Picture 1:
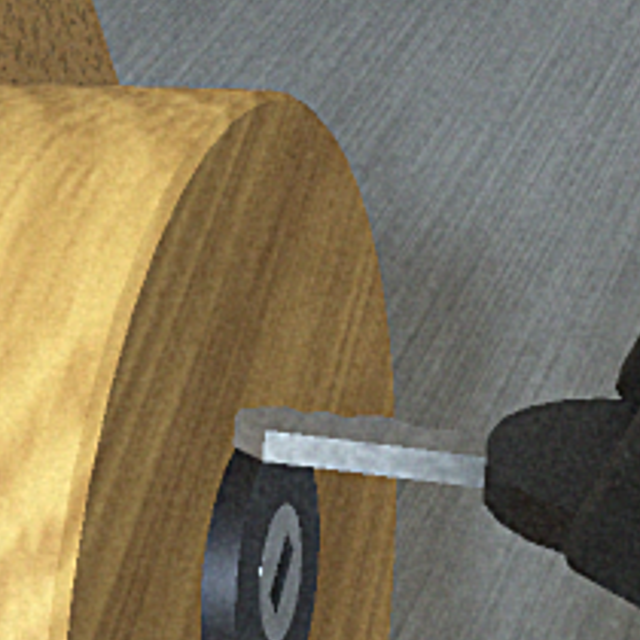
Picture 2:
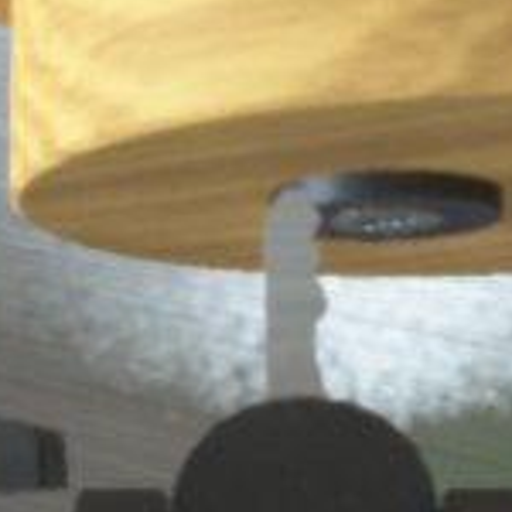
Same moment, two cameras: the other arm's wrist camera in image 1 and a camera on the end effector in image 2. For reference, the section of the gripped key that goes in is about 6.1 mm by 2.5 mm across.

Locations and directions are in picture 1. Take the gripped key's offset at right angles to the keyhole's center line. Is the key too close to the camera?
Yes.
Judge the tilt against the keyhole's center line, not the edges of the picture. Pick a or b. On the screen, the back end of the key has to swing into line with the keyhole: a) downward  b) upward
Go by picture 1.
b
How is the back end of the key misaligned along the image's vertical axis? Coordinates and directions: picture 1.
Tilted down
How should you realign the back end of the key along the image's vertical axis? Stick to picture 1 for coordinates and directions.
Tilt it up
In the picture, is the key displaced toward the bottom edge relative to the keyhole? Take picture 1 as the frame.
No
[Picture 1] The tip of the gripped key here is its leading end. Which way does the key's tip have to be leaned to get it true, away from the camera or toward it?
Away
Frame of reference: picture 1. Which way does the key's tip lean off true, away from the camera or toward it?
Toward
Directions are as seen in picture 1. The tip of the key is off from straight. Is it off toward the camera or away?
toward
